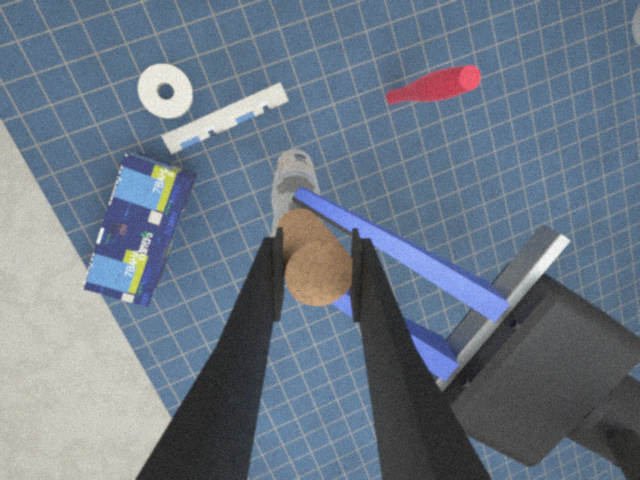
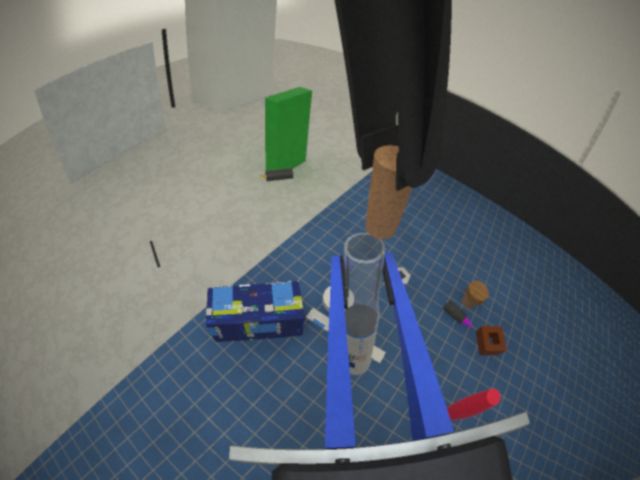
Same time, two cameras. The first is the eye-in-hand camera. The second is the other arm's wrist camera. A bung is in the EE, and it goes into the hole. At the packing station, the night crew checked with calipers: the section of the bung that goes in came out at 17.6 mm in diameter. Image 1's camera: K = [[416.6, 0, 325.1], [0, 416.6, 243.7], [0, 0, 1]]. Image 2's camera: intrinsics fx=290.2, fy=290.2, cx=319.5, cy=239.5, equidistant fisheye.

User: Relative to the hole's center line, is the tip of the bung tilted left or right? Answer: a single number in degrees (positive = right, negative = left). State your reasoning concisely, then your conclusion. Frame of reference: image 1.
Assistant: Tip at [299, 229]
30 mm back along its center line: [313, 259]
If it were straight, that would be at [300, 263]
The difference has a component of 12.8 px right
At about 3.47 px/mm, that's 12.8 / 3.47 = 3.7 mm
Its rear end leans asin(3.7 / 30) = 7° that way, so its tip points left
So: -7
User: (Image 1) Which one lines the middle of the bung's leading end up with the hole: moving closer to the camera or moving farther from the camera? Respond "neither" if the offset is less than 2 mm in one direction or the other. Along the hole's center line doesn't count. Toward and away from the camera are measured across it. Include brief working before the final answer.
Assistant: Image 1: tip at [299, 229], hole at [297, 245]
Image 2: tip at [380, 227], hole at [364, 246]
Let g be the gap along the axis, d the offset away from image 1's camera, and s the offset to the right in image 1
s ≈ 0.8 mm
In image 1 it looks -5.8 mm out along the axis: 0.36 g + 0.93 d - 0.01 s = -5.8
In image 2 it looks 10.1 mm out along the axis: 0.68 g - 0.5 d - 0.54 s = 10.1
Solving: g = 8.5 mm, d = -9.5 mm
So: Farther
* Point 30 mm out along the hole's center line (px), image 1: [298, 279]
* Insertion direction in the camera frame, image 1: [-0.07, -0.36, 0.93]
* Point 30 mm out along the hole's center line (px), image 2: [366, 198]
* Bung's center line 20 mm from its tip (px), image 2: [388, 196]
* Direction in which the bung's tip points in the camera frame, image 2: [-0.02, 0.64, 0.77]
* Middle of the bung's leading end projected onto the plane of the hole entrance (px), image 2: [379, 239]
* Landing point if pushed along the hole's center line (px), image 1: [298, 221]
